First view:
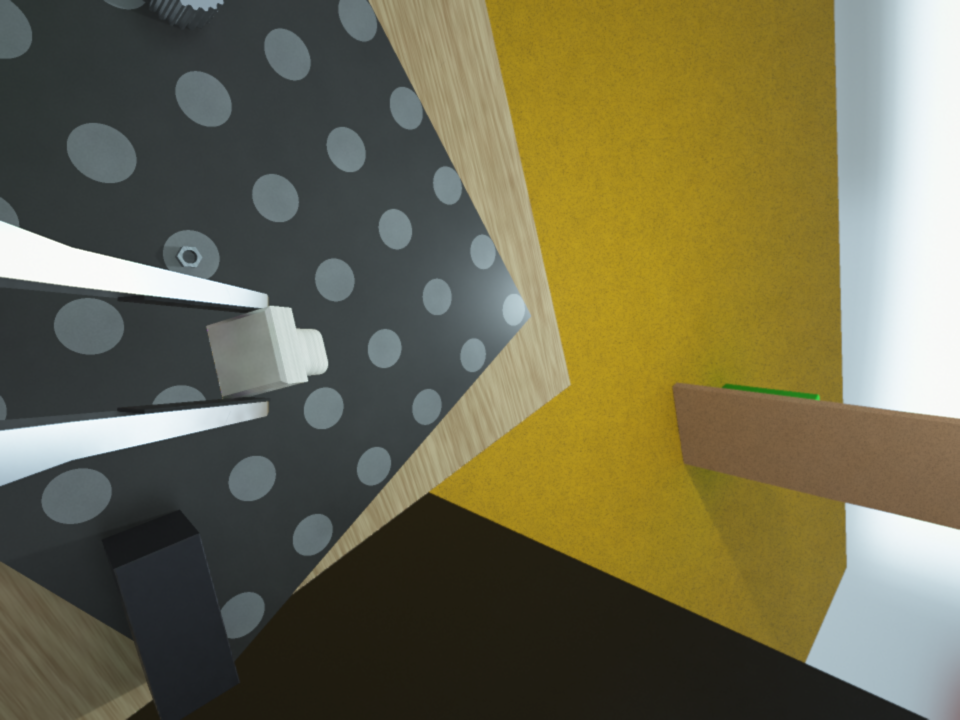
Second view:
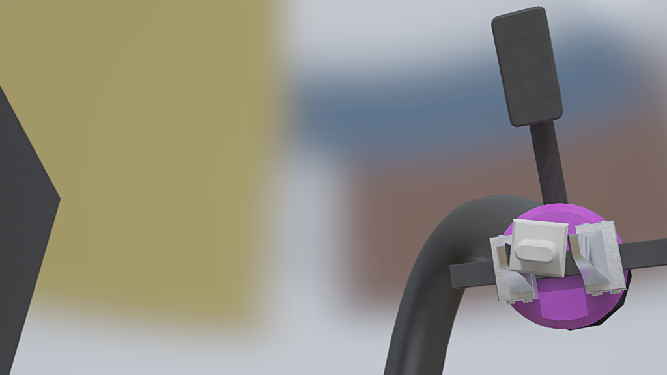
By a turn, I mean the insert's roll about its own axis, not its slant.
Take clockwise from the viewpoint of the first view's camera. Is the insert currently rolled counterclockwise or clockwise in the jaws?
Counterclockwise
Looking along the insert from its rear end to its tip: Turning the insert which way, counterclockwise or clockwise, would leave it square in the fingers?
Clockwise
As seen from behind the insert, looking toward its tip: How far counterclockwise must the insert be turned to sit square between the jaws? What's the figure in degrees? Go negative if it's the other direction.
-14
